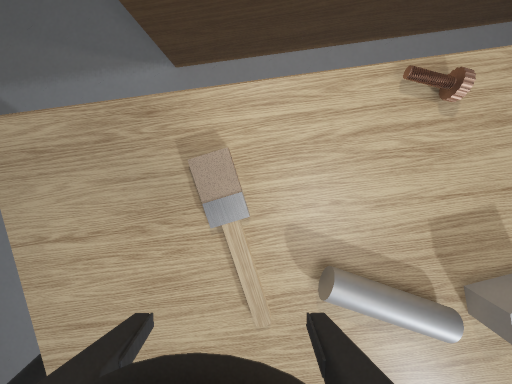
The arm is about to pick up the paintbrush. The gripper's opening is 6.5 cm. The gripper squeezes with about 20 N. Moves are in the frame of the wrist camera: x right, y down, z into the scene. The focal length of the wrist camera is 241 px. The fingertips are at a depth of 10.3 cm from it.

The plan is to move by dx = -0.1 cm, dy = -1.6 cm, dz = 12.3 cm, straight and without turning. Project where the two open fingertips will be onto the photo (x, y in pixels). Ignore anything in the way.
(208, 232) and (277, 232)

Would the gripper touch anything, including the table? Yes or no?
No
